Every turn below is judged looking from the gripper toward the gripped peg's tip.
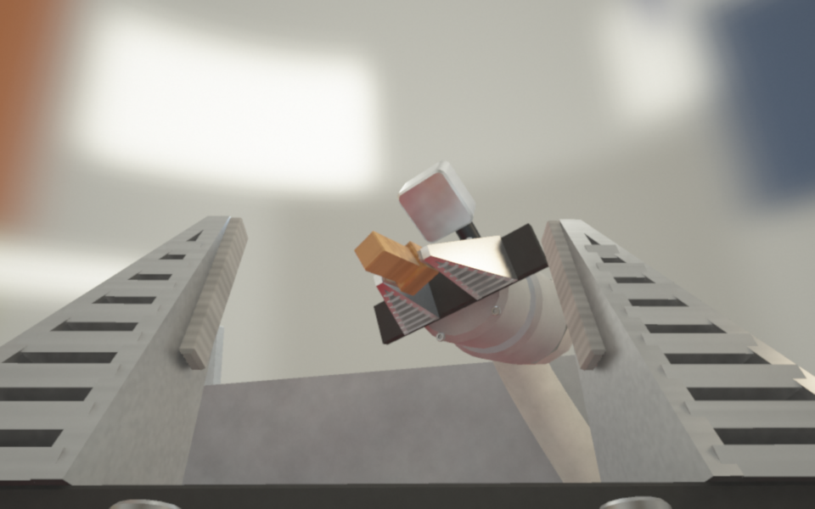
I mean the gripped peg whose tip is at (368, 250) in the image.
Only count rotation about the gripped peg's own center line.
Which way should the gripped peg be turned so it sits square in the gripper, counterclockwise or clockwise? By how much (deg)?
counterclockwise, 15°
